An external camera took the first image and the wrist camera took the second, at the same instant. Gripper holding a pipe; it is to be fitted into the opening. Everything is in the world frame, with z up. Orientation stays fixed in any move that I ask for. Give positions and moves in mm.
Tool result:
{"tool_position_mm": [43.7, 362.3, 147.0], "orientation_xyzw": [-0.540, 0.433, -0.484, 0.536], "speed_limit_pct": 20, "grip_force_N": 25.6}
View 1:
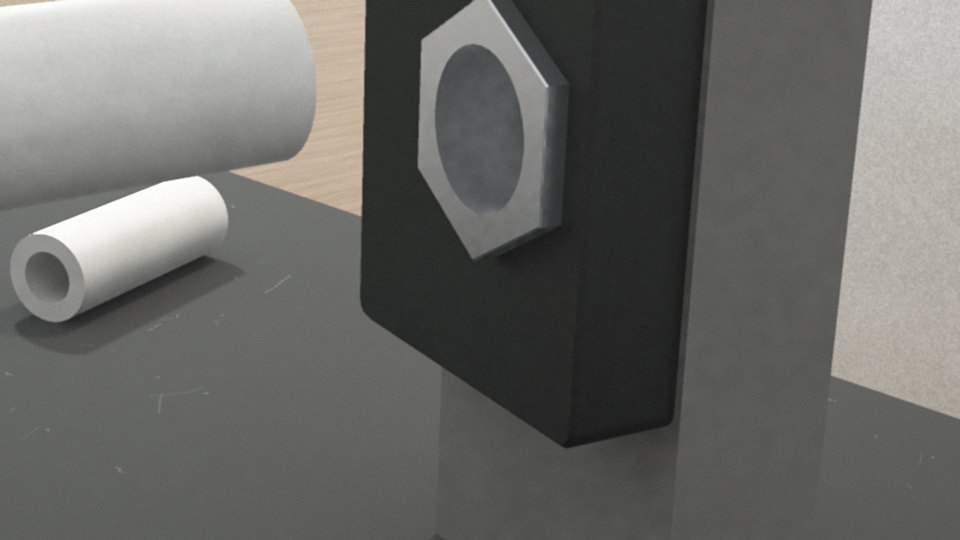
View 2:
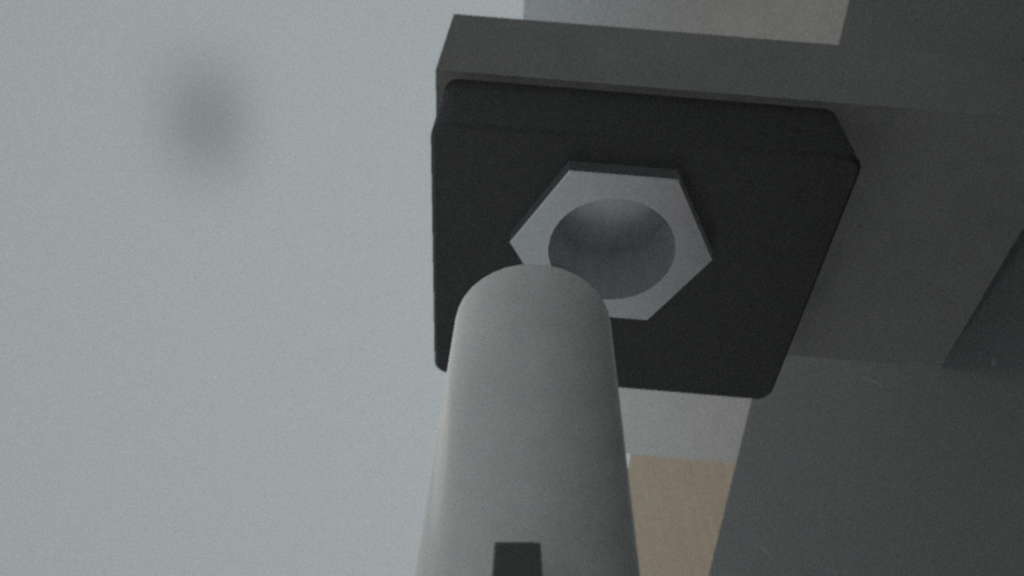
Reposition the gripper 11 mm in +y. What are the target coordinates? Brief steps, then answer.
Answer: Now at [43.7, 362.3, 147.0]
Move by [0.0, 11.0, 0.0]
x: 43.7 + 0.0 = 43.7
y: 362.3 + 11.0 = 373.3
z: 147.0 + 0.0 = 147.0
Answer: [43.7, 373.3, 147.0]
